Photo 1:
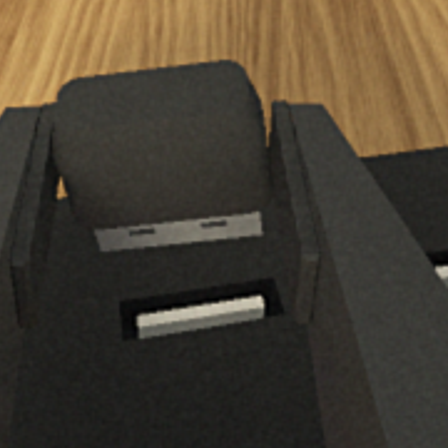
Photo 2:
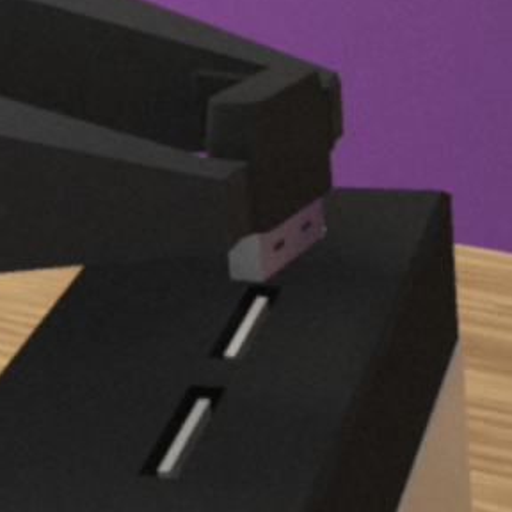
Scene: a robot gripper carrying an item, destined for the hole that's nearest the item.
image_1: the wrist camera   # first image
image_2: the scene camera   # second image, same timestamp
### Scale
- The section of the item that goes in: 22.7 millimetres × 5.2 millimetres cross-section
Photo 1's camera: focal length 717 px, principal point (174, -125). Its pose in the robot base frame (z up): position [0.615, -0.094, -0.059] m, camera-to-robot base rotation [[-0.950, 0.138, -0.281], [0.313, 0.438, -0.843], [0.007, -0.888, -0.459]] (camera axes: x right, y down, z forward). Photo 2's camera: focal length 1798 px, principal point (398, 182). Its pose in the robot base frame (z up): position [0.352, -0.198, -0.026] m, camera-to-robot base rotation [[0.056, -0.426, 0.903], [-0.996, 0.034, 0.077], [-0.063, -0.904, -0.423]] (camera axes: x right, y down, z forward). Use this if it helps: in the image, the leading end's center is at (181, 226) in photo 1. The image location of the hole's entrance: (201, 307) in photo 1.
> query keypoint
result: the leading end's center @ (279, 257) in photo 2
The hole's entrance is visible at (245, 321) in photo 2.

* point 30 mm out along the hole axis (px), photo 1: (207, 159)
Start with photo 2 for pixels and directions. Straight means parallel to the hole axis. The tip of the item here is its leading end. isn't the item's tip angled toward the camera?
yes
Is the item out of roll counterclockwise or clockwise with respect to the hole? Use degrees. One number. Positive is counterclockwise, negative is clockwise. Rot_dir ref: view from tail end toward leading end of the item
-8
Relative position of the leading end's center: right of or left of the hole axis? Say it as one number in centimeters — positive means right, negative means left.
0.61
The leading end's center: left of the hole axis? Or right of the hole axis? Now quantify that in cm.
0.61 cm right
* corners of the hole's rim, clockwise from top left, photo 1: (118, 301), (273, 277), (285, 314), (122, 341)
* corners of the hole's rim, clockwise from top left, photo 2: (249, 284), (283, 286), (242, 360), (205, 358)
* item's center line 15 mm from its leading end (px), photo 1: (165, 158)
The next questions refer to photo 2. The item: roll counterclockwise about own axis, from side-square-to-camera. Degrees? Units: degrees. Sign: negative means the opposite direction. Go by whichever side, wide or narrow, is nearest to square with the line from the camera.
-26
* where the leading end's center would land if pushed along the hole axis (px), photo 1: (180, 272)
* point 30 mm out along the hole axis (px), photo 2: (225, 143)
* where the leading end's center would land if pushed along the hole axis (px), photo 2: (285, 316)
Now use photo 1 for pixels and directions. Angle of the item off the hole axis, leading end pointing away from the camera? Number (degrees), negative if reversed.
4
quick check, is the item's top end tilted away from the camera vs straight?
no
